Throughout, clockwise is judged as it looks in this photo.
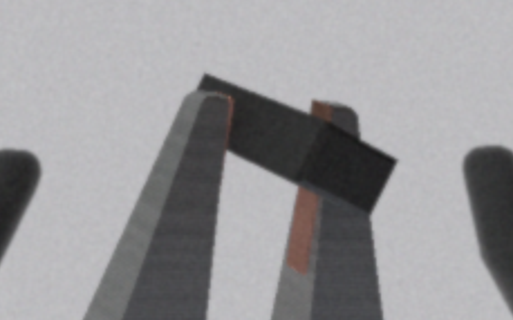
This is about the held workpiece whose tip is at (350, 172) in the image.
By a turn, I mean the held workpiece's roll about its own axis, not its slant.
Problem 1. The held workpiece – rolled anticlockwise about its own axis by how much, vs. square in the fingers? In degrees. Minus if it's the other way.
-21

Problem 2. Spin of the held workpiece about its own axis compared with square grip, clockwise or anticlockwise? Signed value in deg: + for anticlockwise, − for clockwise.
-21
